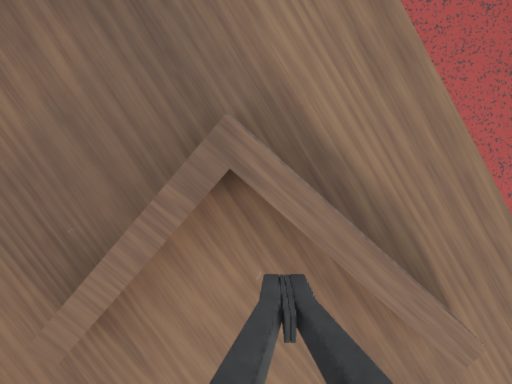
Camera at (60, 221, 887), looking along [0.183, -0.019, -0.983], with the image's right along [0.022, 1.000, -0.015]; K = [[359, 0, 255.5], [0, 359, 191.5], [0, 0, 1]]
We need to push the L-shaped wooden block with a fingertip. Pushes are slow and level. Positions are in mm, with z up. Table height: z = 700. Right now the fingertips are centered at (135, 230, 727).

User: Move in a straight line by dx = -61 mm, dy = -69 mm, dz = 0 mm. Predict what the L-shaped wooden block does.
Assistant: It slides along with almost no turn.
